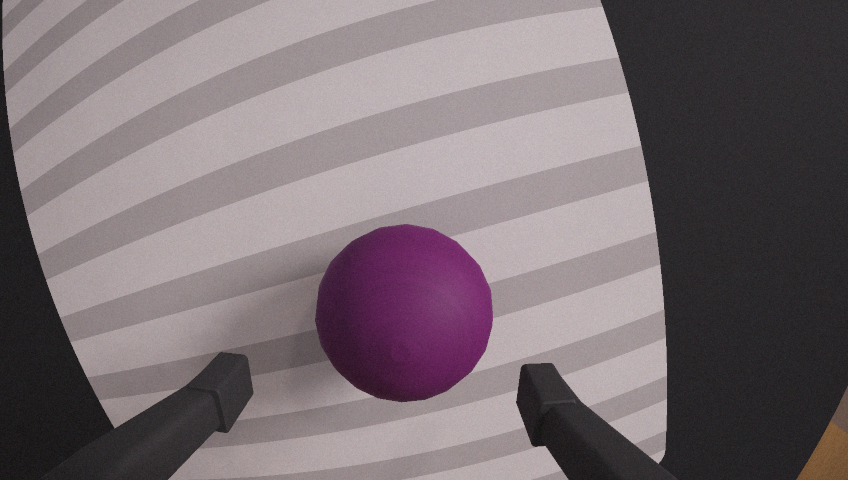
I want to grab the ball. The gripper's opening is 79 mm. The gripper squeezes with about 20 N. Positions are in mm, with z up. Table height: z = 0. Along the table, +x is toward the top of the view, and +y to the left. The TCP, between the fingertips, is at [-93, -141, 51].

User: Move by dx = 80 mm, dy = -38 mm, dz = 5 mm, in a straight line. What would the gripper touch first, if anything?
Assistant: Nothing
